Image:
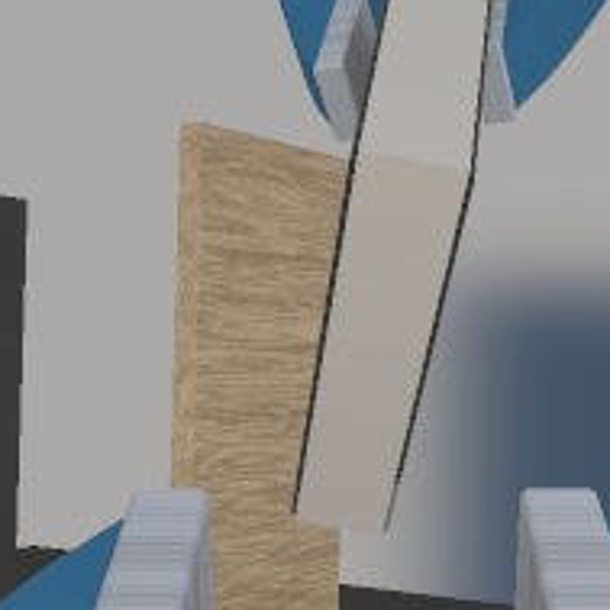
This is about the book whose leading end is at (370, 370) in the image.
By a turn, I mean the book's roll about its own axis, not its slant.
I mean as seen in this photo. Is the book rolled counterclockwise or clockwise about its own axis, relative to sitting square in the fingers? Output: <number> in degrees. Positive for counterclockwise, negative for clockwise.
-22.7
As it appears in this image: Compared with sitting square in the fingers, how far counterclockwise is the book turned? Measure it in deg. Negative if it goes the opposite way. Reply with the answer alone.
-22.7
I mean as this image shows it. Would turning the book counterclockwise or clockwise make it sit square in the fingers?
counterclockwise
